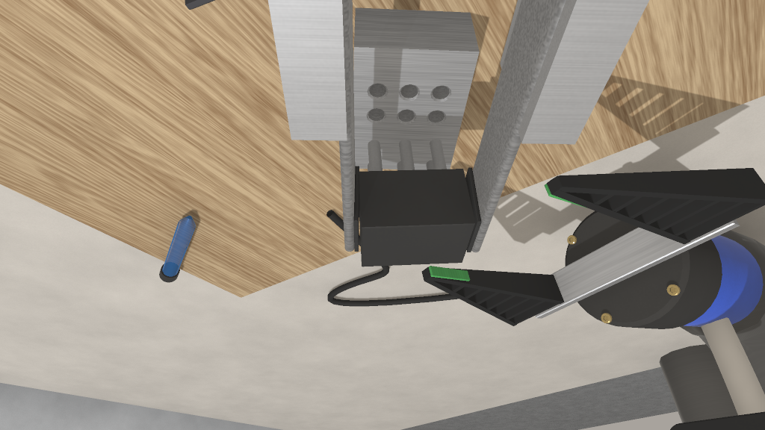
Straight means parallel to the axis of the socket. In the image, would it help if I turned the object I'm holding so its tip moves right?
Yes
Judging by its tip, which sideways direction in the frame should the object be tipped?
Right
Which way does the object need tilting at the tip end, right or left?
Right
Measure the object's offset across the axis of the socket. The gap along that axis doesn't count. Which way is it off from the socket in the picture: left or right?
Left
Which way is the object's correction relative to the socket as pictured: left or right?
Right
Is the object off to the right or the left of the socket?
It's off to the left.
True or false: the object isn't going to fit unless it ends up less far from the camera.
True
